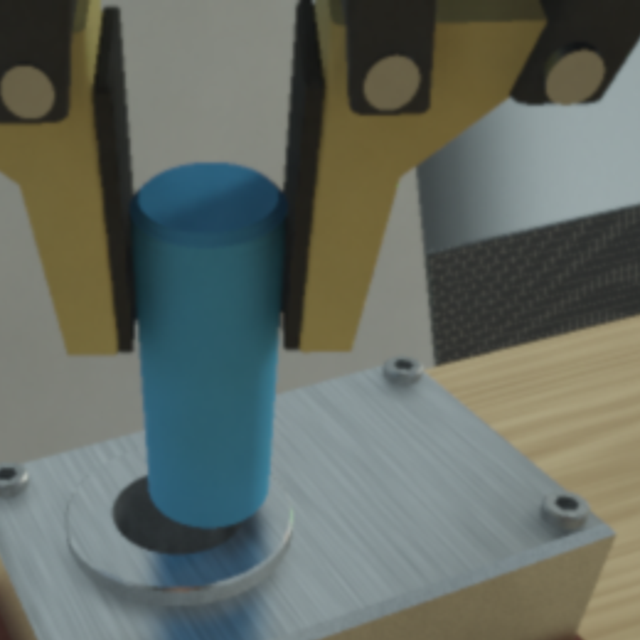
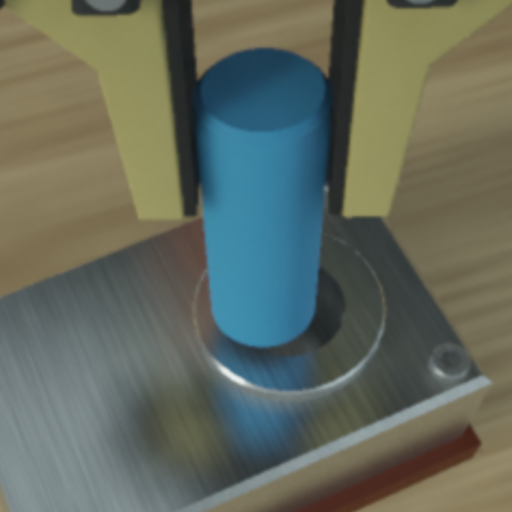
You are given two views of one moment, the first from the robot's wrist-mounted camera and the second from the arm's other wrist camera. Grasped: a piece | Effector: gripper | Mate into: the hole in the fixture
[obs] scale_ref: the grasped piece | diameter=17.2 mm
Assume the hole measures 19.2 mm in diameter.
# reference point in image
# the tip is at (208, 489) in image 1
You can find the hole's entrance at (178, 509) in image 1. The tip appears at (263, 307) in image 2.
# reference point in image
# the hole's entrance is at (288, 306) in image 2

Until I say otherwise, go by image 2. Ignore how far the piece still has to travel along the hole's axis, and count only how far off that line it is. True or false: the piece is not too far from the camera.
True

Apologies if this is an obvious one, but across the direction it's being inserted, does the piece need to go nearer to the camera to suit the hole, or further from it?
further

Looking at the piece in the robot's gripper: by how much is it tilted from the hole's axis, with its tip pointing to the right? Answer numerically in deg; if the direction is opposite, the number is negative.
0

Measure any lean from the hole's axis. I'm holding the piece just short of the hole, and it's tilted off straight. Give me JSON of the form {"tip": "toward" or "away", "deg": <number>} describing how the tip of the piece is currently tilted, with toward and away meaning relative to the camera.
{"tip": "toward", "deg": 6}
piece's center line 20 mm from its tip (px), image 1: (208, 376)
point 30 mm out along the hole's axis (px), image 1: (173, 319)
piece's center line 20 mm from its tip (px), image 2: (263, 225)
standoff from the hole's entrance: 2 mm
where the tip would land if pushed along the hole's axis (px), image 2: (263, 315)
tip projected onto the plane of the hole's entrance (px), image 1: (208, 502)
